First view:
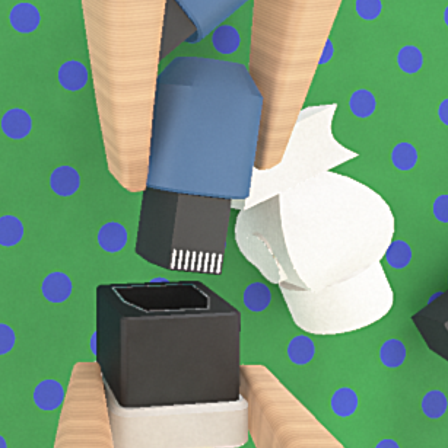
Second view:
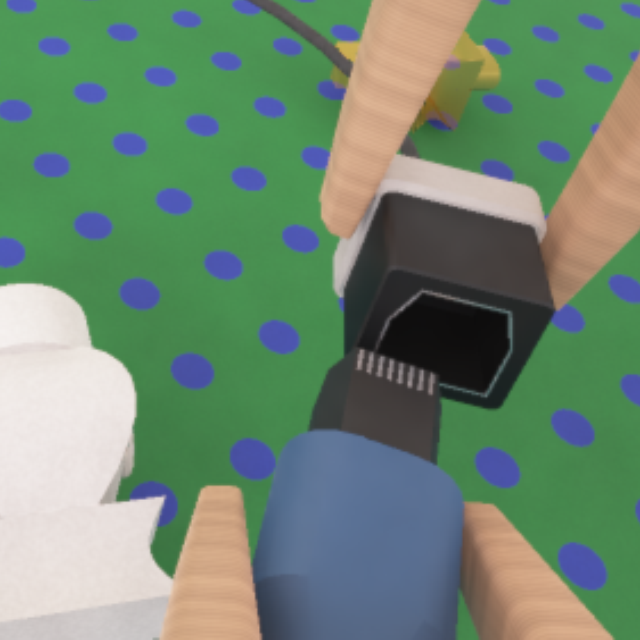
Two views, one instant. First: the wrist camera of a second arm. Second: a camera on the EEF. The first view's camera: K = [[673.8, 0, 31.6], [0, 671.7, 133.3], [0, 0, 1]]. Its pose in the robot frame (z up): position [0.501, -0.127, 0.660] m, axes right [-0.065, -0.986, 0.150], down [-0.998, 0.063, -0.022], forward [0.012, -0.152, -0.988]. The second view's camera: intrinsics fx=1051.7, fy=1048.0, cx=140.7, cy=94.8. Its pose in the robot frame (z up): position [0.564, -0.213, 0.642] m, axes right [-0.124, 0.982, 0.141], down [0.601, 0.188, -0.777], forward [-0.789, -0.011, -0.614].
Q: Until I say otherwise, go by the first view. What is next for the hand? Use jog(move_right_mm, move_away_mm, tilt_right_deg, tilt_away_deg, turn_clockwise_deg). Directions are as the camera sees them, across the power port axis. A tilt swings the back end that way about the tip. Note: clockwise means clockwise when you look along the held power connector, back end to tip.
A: jog(-3.2, -9.7, -7, -4, 1)
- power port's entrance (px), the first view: (164, 297)
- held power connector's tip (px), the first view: (181, 264)
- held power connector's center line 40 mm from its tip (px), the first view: (208, 66)
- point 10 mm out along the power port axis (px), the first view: (164, 244)
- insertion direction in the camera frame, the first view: [0.01, 1.00, 0.06]
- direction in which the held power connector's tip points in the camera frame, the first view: [-0.13, 0.99, 0.02]
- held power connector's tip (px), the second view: (381, 394)
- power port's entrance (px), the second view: (446, 342)
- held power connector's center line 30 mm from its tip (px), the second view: (350, 596)
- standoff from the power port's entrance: 4 mm
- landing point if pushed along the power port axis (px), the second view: (380, 372)
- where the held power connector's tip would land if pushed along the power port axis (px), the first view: (181, 283)
